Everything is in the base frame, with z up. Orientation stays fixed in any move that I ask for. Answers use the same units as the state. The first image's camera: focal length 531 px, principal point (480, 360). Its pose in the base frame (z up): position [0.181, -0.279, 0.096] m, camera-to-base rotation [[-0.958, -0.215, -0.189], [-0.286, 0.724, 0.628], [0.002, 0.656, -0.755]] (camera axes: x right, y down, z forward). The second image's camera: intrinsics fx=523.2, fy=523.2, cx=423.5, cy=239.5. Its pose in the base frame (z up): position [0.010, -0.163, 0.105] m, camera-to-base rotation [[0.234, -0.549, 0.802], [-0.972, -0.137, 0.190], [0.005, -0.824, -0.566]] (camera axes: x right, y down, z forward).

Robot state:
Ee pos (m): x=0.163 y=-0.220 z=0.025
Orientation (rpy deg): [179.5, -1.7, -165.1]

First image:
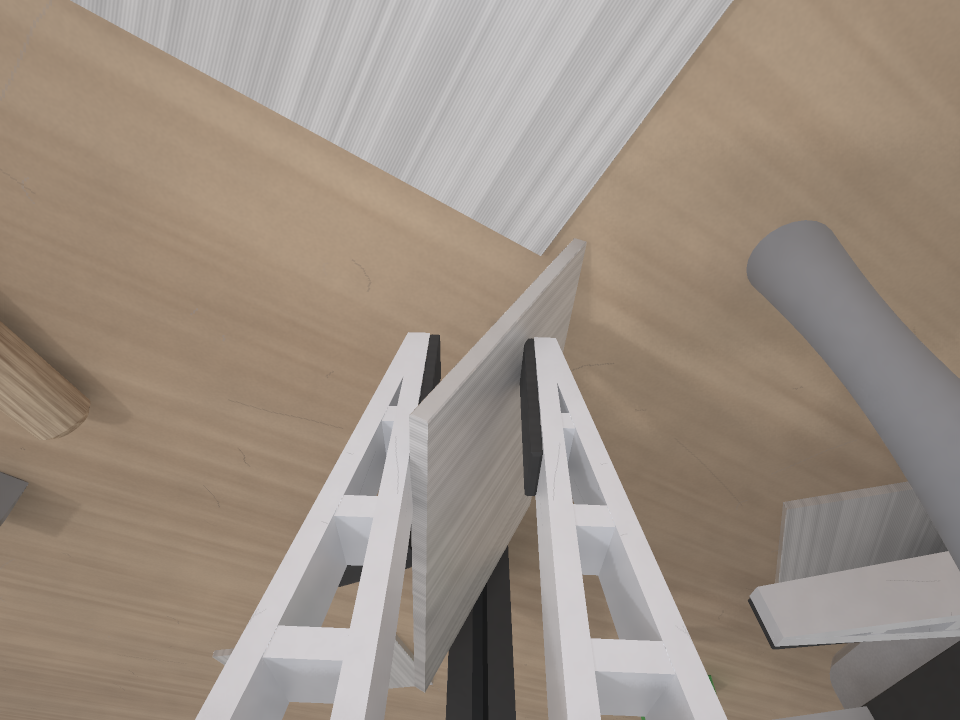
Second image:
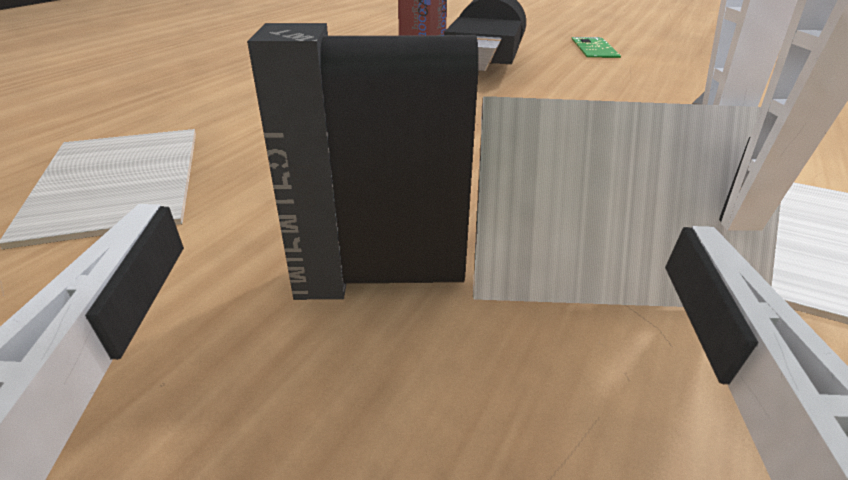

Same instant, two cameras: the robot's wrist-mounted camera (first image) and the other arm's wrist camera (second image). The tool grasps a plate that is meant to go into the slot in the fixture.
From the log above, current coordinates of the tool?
x=0.163 y=-0.220 z=0.025

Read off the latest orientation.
[179.5, -1.7, -165.1]

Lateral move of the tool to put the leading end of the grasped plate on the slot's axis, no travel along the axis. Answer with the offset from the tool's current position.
x=0.000 y=0.000 z=0.008
